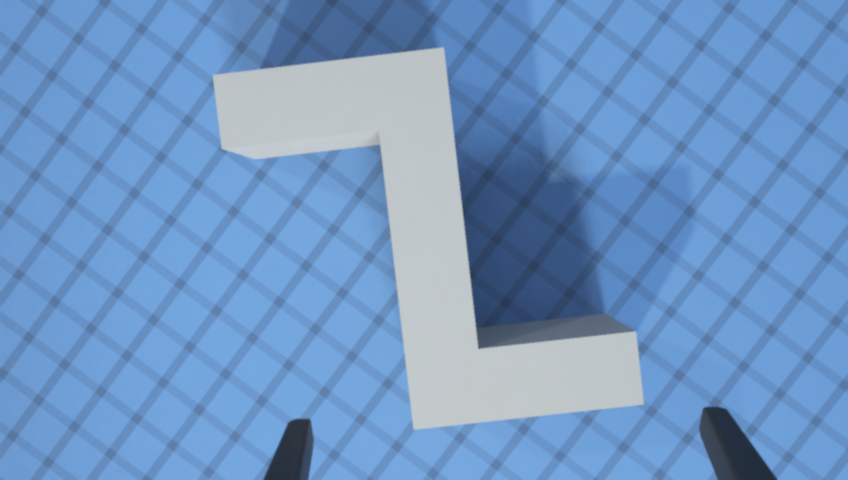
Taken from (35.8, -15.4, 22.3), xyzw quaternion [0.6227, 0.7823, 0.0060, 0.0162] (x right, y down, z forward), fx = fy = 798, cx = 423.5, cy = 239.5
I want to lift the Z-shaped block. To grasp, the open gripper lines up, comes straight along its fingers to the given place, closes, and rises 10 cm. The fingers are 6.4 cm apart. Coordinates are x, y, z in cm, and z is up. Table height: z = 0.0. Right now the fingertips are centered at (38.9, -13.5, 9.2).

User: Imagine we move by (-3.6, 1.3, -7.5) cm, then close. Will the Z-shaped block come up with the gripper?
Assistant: No

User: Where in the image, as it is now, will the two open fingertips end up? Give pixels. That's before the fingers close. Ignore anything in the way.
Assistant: (439, 230) and (689, 222)

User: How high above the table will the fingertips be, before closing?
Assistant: 1.7 cm

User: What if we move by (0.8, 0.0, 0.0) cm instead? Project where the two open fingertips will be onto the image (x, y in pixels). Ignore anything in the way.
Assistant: (301, 478) and (688, 467)

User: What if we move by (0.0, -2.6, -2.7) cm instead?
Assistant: (207, 364) and (527, 354)

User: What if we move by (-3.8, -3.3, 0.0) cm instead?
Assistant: (168, 161) and (558, 147)
